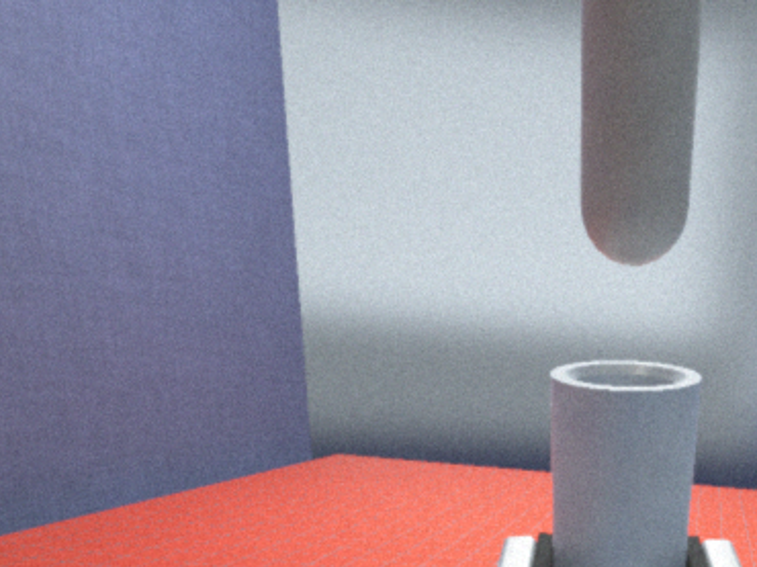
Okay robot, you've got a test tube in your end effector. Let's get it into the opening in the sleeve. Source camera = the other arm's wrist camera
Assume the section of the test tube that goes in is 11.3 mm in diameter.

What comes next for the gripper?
Shift the test tube 1.8 mm toward the viewer. Then push it straight in.

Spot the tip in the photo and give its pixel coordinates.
(632, 265)

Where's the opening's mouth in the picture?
(625, 374)

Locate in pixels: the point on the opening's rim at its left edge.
(573, 372)

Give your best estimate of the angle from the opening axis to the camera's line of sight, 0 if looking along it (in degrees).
80 deg

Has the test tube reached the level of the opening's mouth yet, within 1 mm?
No

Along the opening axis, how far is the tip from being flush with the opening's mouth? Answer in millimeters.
11.1 mm
